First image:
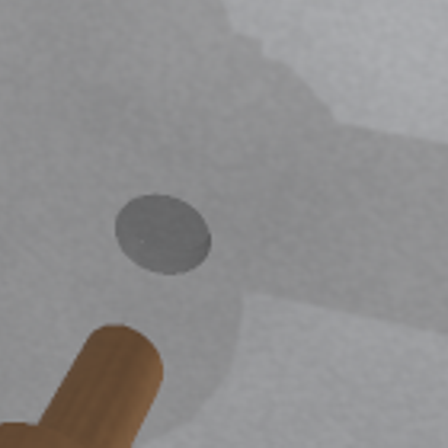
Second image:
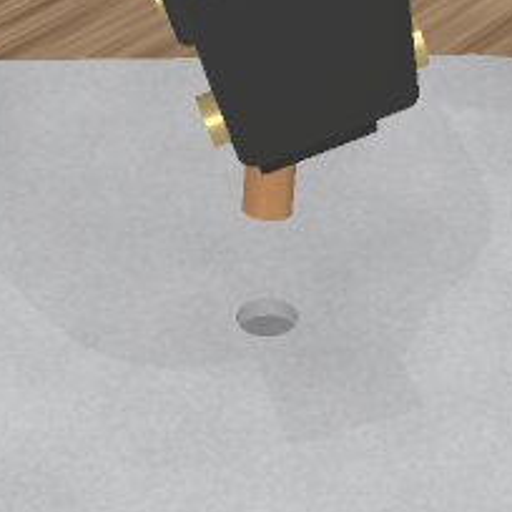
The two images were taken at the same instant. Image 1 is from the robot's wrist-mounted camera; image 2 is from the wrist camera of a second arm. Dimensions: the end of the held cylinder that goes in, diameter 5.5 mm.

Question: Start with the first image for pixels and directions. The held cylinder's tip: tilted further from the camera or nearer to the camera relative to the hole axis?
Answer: further
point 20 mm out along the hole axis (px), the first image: (119, 442)
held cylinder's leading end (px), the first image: (123, 363)
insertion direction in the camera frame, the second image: [-0.05, 0.66, 0.75]
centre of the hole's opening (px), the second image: (267, 317)
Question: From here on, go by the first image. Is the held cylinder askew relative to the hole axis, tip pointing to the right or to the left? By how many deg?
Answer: right, 10°
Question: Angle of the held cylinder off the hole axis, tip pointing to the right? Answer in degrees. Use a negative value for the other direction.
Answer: 10
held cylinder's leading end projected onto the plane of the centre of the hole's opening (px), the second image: (271, 311)
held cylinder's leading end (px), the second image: (267, 210)
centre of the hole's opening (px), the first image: (162, 234)
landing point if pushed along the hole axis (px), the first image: (153, 224)
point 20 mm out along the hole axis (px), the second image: (260, 170)
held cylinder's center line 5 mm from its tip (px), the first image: (99, 407)
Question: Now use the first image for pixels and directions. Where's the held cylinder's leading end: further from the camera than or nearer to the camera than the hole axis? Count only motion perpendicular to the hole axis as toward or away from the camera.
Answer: nearer
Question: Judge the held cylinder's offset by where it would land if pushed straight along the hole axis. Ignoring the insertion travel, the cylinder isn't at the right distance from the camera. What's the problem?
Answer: It's too close to the camera.
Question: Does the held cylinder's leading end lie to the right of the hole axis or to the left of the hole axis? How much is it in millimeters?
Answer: left, 1 mm
